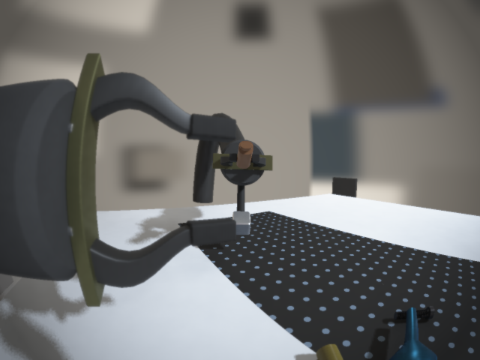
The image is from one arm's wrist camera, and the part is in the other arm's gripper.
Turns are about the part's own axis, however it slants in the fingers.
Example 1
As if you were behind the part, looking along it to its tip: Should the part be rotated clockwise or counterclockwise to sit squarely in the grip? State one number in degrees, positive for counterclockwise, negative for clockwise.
-2.0
